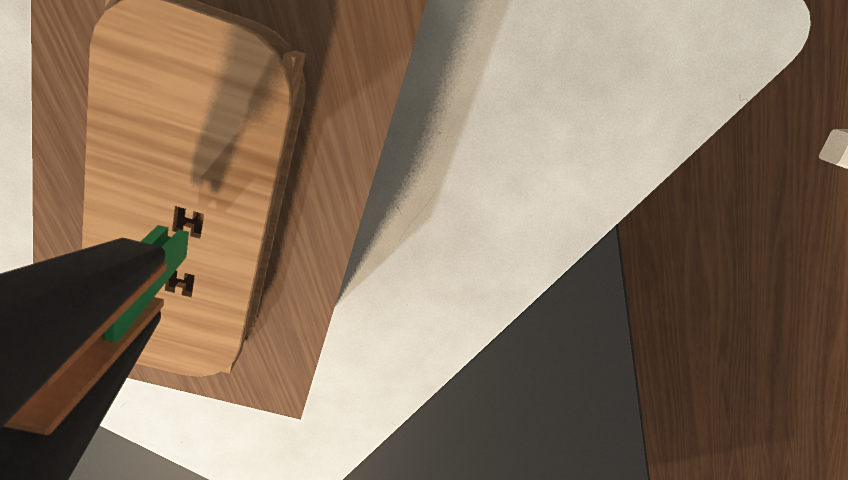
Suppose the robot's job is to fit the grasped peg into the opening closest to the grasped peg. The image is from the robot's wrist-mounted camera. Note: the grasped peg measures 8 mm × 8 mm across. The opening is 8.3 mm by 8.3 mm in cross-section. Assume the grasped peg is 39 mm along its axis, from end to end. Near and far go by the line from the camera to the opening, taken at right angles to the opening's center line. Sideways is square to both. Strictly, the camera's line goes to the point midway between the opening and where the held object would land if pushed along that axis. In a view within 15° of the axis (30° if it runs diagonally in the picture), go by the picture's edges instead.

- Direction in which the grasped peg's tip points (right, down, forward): [-0.07, -0.43, 0.90]
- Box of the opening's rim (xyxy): [172, 206, 204, 237]
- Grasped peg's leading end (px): [173, 240]
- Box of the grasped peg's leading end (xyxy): [159, 226, 187, 253]
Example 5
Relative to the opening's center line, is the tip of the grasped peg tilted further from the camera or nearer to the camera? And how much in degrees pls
Further, 2.7 degrees
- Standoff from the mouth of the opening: 11.5 mm
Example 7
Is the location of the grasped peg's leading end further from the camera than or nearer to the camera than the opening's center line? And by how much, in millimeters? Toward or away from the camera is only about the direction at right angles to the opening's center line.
Nearer, 0.5 mm
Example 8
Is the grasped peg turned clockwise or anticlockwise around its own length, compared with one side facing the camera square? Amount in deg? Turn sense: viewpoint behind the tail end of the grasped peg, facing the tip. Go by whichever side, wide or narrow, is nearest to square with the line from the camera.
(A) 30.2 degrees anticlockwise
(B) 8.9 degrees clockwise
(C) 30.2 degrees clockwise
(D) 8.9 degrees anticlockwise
A
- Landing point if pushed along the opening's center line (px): [191, 223]
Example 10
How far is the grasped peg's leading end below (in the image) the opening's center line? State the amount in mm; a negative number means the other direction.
0.9
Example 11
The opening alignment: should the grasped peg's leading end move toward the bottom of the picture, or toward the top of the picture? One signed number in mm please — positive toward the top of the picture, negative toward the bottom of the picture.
0.9
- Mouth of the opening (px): [187, 222]
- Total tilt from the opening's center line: 3.8 degrees
